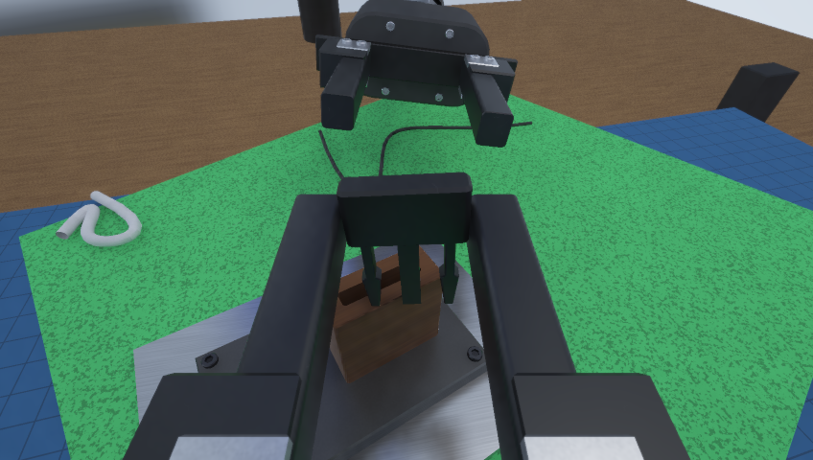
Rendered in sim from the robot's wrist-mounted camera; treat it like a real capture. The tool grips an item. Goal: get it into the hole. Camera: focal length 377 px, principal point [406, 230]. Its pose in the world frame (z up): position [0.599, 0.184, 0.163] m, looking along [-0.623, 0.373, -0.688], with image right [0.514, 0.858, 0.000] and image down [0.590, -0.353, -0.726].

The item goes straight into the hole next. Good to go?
No. Swing the item's top 3 degrees right, pivoting on its lower end. Roll it 31 degrees counterclockwise, as seen from its top. Shift the item 10.8 mm left and 8.6 mm away from the camera. Then slide it straight in.
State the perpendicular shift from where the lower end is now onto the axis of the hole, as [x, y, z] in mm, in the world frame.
[-12.7, -5.4, 0.0]
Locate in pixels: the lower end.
[411, 298]
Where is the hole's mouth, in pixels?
[380, 281]
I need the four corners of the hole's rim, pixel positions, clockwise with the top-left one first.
[336, 293], [413, 259], [422, 270], [343, 306]
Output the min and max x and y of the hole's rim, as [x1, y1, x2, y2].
[336, 259, 422, 306]
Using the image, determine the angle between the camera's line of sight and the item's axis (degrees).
38 degrees
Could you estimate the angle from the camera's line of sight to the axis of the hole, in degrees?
39 degrees
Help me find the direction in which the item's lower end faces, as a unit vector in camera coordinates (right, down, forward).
[0.05, 0.75, 0.66]
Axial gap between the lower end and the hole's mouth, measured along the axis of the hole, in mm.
1.2 mm
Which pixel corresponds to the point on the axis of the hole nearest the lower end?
[380, 279]
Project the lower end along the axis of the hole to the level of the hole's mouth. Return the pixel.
[411, 300]
